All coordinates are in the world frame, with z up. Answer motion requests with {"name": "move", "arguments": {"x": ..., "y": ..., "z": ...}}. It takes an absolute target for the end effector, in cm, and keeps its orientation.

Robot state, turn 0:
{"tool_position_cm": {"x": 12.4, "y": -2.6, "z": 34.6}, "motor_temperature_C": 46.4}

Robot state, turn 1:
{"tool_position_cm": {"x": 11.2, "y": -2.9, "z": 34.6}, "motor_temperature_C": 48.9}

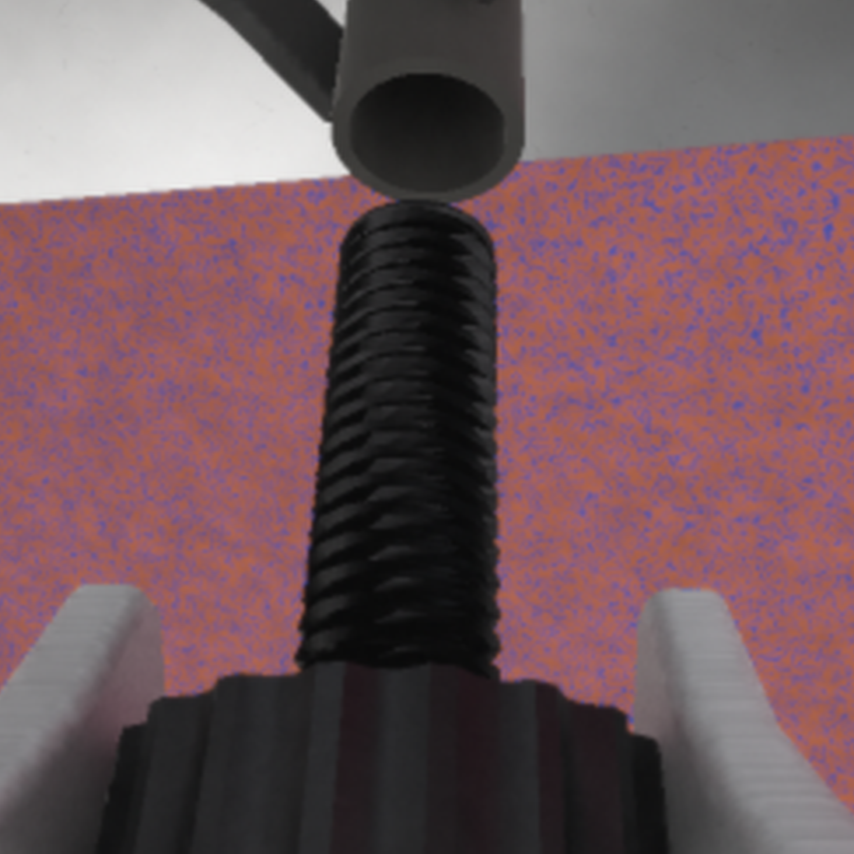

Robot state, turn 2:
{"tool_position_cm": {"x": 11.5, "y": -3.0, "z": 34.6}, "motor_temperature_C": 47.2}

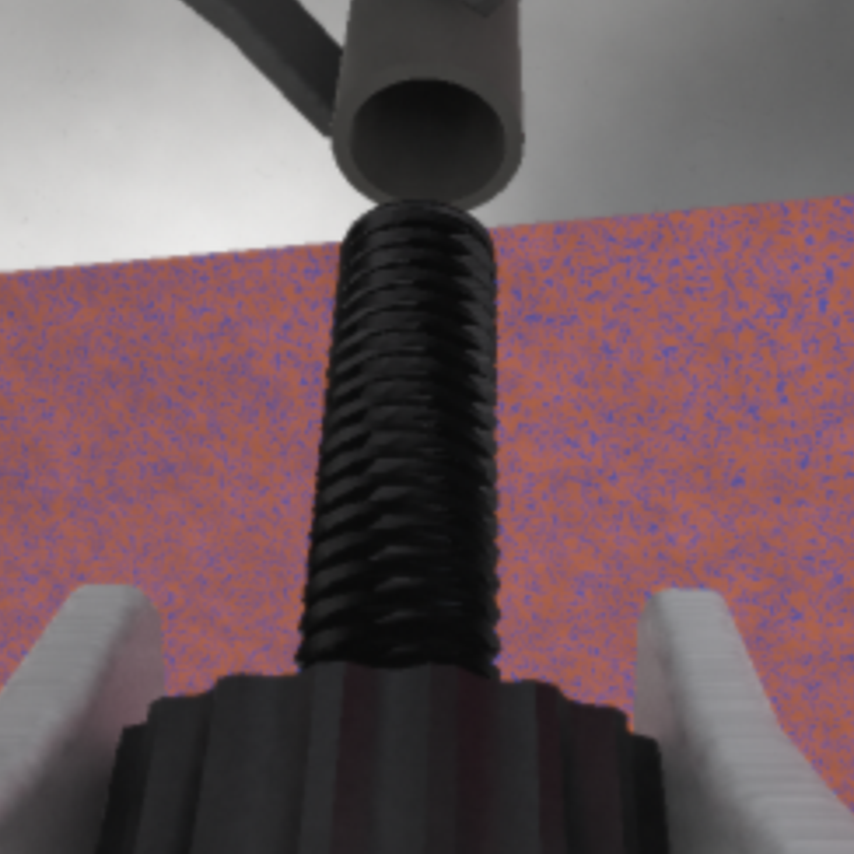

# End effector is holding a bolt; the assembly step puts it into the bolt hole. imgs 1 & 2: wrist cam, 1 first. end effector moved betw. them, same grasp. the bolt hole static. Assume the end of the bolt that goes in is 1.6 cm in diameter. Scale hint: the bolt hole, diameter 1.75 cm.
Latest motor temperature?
47.2 C
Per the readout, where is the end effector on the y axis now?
-3.0
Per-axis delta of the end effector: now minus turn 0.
{"x": -0.9, "y": -0.4, "z": 0.0}
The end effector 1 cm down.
{"name": "move", "arguments": {"x": 11.5, "y": -3.0, "z": 33.6}}
